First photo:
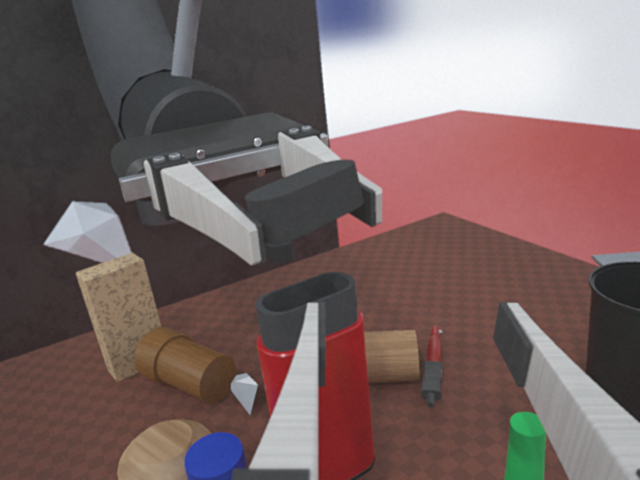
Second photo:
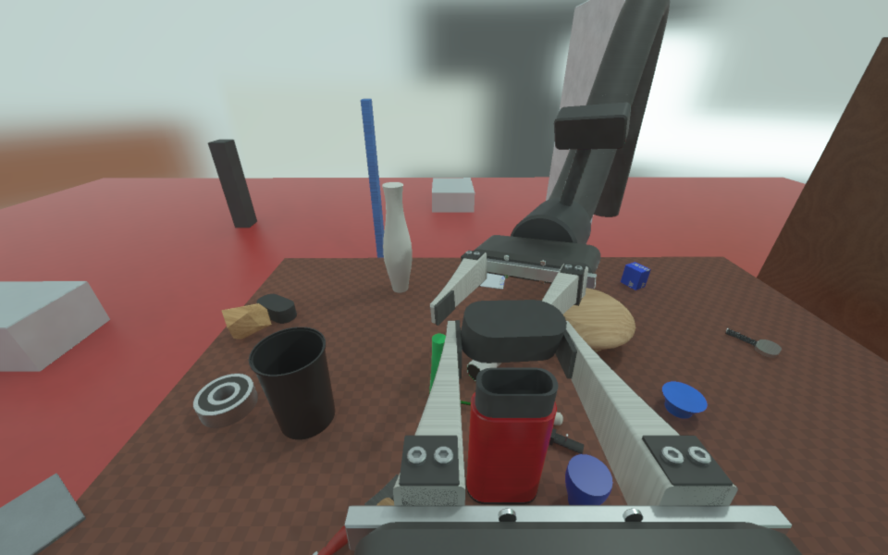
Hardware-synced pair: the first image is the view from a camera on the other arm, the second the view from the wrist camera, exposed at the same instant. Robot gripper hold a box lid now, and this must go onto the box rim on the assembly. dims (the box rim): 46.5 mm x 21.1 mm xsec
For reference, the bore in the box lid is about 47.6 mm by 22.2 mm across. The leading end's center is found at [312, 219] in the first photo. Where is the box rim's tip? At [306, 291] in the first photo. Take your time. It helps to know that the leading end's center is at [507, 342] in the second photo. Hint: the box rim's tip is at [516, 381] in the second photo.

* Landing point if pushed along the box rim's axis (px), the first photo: [319, 283]
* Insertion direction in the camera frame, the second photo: [0.00, 0.86, 0.50]
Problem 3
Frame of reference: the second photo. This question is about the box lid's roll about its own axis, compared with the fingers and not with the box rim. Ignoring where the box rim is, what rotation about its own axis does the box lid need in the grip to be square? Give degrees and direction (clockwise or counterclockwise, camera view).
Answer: 8° clockwise
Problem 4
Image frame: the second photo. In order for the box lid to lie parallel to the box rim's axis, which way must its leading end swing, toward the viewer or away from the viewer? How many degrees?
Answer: Toward, 5°
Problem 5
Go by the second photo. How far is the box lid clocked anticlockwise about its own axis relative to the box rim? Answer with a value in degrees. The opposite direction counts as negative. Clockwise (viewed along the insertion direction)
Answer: 9
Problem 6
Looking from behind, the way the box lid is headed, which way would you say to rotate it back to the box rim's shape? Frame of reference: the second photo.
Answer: Clockwise.
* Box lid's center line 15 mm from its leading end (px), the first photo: [303, 186]
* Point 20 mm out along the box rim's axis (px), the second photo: [520, 355]
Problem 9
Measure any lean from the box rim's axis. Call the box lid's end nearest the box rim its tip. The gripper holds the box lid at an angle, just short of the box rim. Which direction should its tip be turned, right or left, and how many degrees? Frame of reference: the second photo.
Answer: Right, 7 degrees
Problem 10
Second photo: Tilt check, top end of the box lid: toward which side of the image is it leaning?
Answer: Right
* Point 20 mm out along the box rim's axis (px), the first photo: [301, 250]
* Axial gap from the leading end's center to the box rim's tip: 31.3 mm
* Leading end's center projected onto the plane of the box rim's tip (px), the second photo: [502, 385]
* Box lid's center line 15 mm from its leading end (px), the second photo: [514, 322]
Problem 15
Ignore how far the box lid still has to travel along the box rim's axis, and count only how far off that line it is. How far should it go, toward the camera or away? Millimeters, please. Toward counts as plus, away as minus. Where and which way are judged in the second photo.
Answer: -5.1 mm
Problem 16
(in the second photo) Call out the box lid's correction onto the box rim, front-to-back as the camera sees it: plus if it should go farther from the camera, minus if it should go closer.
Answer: +5.1 mm
